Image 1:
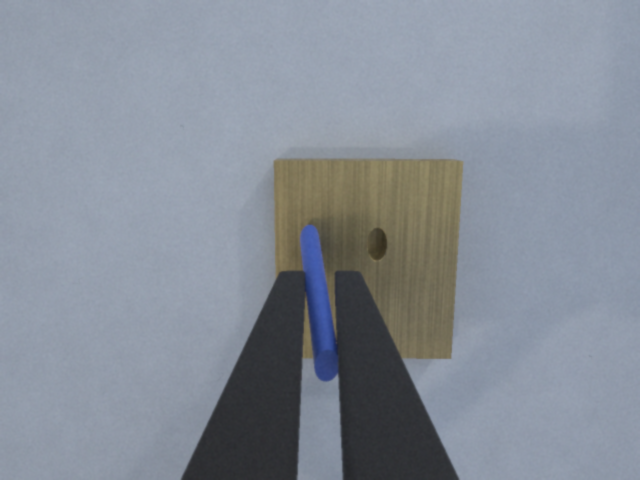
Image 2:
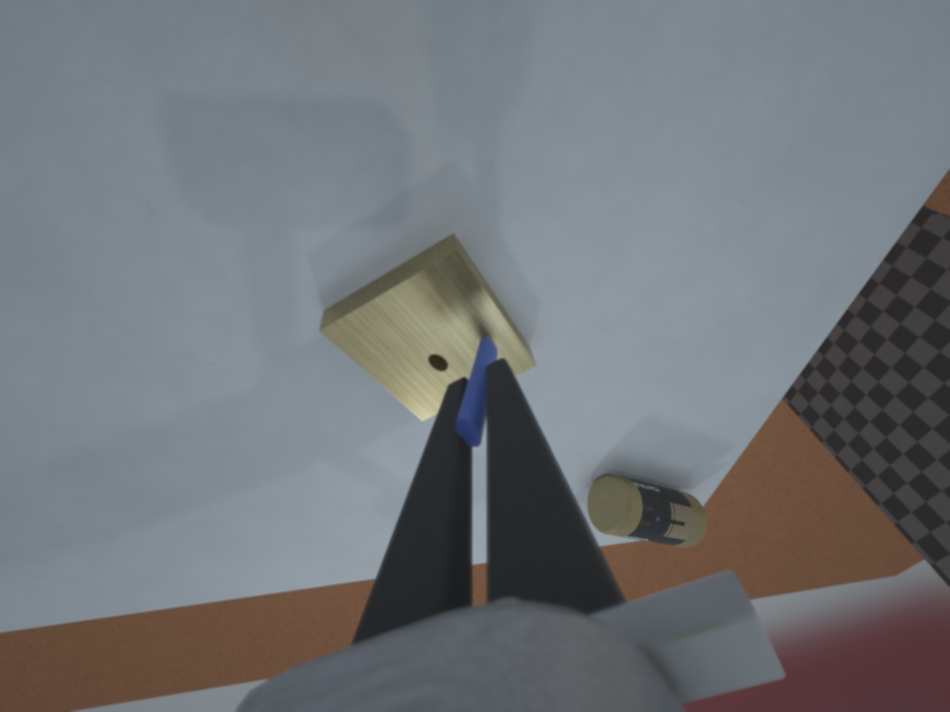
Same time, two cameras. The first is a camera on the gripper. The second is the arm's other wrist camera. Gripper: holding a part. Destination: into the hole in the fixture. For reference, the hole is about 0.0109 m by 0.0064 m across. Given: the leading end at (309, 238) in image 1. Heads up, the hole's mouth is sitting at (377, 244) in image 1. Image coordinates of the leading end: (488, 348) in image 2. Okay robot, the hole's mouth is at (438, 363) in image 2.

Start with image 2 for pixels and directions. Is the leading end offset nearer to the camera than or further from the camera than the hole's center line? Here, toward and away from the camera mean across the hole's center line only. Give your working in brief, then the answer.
Image 2: leading end at (488, 348), hole at (438, 363)
Image 1: leading end at (309, 238), hole at (377, 244)
Let g be the gap along the axis, d the offset away from image 2's camera, and s the offset to the right in image 2
s ≈ 21.2 mm
In image 2 it looks -3.9 mm out along the axis: 0.69 g + 0.72 d - 0.06 s = -3.9
In image 1 it looks -11.2 mm out along the axis: 0.24 g - 0.61 d - 0.75 s = -11.2
Solving: g = 3.0 mm, d = -6.5 mm
So: Nearer
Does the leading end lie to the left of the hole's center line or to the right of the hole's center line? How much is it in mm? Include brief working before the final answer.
Leading end at (488, 348), hole at (438, 363)
Gap along the axis ≈ 3.2 mm
Pushed straight in, it lands at (487, 342)
Its miss has a component of 52.0 px to the right
Scale that way ≈ 2.45 px/mm
Offset = 52.0 / 2.45 = 21.2 mm
So: Right, 21.2 mm
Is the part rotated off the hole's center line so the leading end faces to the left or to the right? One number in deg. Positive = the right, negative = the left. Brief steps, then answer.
Leading end at (488, 348)
50 mm back along its center line: (471, 423)
If it were straight, that would be at (513, 454)
The difference has a component of 37.8 px to the left
At about 3.3 px/mm, that's 37.8 / 3.3 = 11.5 mm
Its tail end leans asin(11.5 / 50) = 13° that way, so its leading end points to the right
So: 13
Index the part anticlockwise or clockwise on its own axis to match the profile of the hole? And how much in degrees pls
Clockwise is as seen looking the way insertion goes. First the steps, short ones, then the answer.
Across its leading end, its midline runs from (482, 351) to (495, 345)
Matched to the hole, that would run from (482, 351) to (495, 345)
So it's rolled about 0°
So: 0°
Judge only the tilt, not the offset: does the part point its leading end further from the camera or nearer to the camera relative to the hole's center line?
Further
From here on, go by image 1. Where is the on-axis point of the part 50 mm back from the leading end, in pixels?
(325, 351)
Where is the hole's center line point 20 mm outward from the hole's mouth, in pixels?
(384, 259)
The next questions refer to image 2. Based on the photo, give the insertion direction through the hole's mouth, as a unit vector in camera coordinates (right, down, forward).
[-0.14, -0.66, 0.74]
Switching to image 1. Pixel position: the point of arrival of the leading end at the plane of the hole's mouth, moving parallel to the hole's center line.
(309, 236)
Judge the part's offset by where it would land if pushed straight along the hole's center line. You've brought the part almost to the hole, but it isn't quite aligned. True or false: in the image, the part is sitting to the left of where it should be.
True
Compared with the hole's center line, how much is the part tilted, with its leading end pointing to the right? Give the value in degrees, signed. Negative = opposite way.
-5
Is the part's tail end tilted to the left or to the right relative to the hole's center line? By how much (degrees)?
Right, 5°
